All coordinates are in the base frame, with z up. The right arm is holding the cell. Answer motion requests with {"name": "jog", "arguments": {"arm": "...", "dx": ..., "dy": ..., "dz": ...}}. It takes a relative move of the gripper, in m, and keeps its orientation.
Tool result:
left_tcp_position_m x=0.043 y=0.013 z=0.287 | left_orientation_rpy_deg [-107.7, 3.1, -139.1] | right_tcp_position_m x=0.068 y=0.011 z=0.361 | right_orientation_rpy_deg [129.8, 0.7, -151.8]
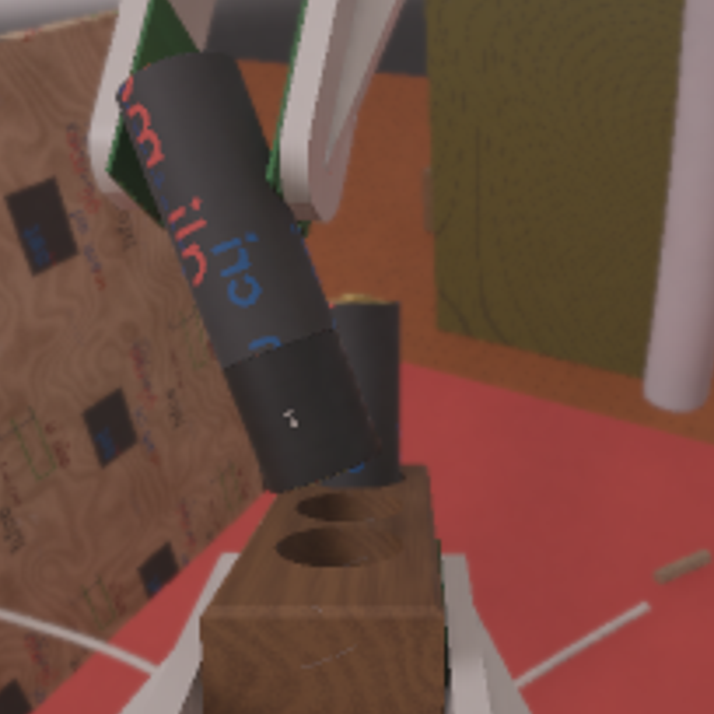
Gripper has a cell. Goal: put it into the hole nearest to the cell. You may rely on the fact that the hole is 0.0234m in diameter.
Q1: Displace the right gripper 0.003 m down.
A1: {"name": "jog", "arguments": {"arm": "right", "dx": 0.000, "dy": 0.000, "dz": -0.003}}
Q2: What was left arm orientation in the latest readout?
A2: [-107.7, 3.1, -139.1]
